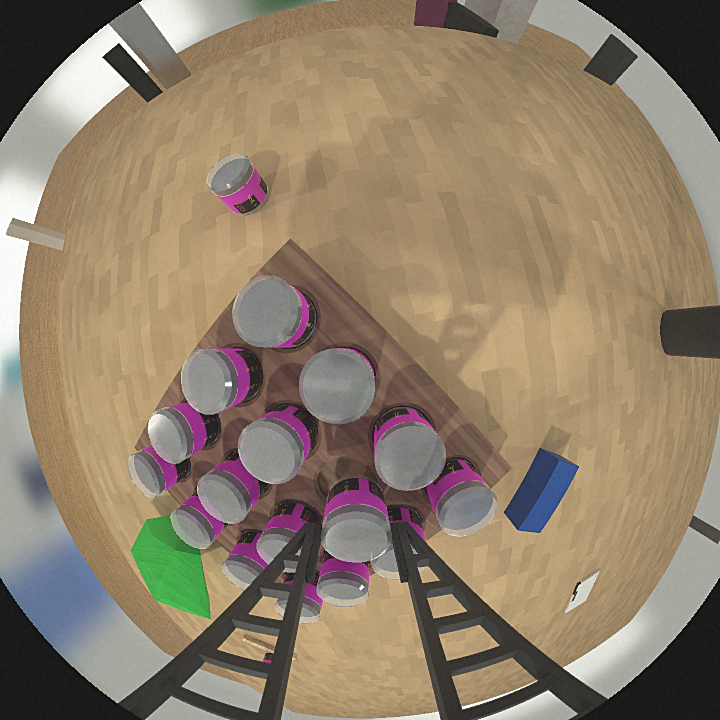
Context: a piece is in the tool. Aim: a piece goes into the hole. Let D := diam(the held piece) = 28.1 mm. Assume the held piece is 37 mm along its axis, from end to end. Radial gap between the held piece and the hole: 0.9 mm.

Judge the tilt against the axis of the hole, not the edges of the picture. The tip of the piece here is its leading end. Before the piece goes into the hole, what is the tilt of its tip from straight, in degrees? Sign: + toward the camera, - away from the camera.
-2°
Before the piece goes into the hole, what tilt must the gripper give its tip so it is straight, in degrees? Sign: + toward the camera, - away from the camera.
+2°
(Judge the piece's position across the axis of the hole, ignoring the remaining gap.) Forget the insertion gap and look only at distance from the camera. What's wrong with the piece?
Too far from the camera.
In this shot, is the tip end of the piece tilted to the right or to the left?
It's tilted to the left.
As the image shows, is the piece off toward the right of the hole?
Yes
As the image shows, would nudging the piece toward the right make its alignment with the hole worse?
Yes
